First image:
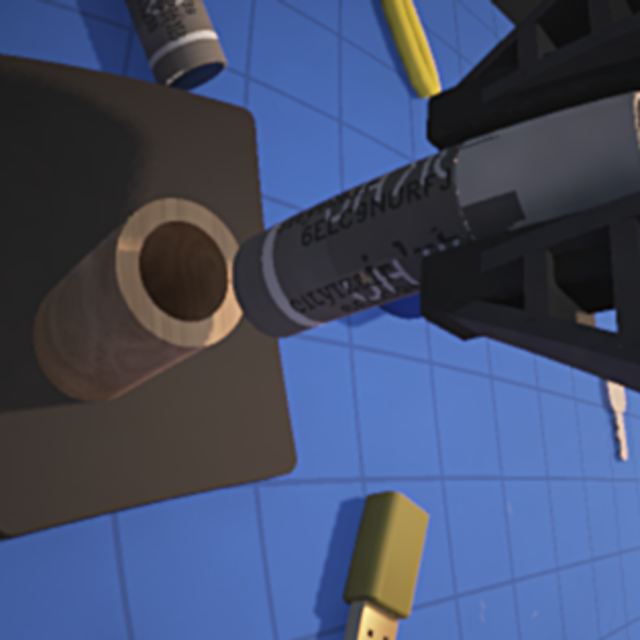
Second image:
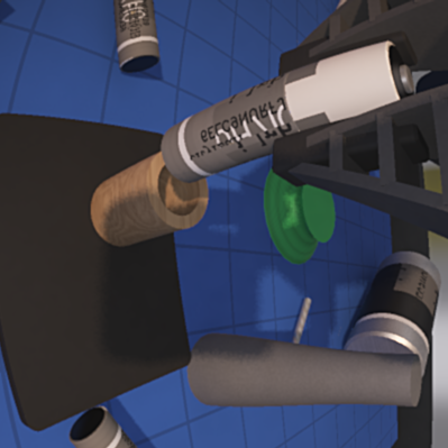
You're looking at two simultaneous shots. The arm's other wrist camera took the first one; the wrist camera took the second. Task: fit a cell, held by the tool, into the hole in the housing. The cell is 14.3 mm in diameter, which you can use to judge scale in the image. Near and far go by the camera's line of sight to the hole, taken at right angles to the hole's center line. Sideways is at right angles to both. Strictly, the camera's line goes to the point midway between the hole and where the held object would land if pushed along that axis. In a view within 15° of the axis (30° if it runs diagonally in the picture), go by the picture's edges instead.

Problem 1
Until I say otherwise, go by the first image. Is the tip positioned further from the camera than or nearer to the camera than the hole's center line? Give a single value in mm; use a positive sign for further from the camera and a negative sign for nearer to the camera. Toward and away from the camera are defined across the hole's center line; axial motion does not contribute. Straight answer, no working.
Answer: 3
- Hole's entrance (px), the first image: (185, 270)
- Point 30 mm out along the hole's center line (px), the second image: (278, 156)
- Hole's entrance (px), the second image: (179, 187)
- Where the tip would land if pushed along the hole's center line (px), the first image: (228, 309)
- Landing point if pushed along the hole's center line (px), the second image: (158, 165)
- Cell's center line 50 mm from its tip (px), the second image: (402, 79)
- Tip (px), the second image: (184, 153)
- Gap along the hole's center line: 9 mm
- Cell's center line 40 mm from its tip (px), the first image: (563, 183)
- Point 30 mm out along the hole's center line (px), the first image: (354, 172)
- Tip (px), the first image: (271, 286)
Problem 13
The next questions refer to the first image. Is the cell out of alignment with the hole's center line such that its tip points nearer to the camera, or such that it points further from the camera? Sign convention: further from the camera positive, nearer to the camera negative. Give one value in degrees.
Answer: -1
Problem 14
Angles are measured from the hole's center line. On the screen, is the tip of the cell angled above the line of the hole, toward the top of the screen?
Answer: Yes
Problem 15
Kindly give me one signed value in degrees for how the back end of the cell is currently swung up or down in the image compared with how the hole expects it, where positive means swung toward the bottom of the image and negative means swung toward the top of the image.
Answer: +2°
